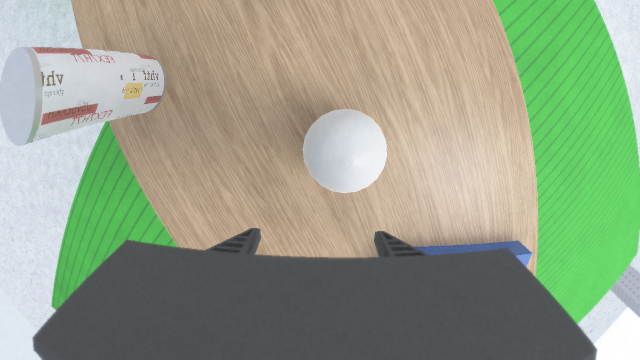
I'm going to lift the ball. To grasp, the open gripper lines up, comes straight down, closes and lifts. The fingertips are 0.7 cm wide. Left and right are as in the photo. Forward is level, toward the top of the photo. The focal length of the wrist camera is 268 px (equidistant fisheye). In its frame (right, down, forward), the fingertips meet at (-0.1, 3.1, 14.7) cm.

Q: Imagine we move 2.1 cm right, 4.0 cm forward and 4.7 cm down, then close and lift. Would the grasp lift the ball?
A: Yes.

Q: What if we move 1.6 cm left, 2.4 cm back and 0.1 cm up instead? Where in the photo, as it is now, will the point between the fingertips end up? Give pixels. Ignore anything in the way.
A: (291, 270)
